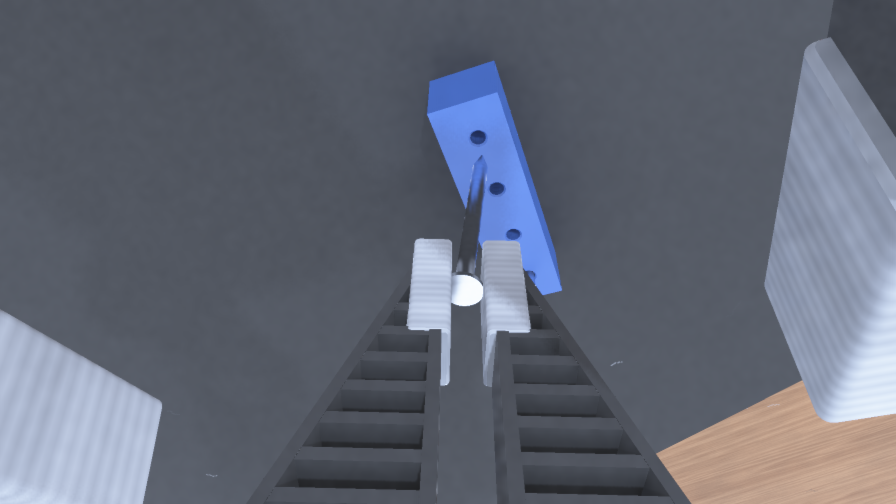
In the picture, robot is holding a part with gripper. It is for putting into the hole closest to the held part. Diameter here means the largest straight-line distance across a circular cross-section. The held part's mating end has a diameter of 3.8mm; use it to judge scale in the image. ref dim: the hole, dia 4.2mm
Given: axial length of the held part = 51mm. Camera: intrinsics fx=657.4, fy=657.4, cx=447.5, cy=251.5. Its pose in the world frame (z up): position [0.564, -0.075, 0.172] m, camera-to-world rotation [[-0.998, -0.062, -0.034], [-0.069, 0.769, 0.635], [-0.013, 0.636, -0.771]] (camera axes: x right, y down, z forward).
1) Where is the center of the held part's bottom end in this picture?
(481, 155)
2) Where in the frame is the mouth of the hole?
(478, 138)
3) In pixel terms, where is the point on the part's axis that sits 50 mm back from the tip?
(463, 286)
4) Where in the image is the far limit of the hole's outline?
(478, 145)
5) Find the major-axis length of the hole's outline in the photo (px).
16 px
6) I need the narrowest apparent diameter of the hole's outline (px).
14 px
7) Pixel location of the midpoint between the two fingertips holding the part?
(466, 266)
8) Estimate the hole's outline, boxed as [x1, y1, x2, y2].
[470, 131, 485, 145]
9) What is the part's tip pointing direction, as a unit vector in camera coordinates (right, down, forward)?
[0.11, -0.64, 0.76]
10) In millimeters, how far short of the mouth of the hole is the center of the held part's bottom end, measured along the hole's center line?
4.9 mm
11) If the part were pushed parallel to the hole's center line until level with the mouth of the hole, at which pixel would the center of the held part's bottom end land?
(481, 146)
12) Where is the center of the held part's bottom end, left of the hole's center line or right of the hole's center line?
right
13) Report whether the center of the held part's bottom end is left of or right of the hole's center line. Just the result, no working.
right
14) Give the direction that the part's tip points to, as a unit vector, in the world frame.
[-0.10, -0.01, -0.99]
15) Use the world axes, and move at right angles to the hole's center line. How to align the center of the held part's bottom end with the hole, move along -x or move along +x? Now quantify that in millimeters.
+x, 1.1 mm
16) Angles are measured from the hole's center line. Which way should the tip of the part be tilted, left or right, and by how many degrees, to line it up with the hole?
Left, 5.8 degrees
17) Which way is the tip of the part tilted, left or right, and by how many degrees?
Right, 5.8 degrees
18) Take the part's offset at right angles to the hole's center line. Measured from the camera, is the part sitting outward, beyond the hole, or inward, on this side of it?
Outward
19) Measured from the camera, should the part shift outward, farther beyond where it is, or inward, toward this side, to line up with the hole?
Inward
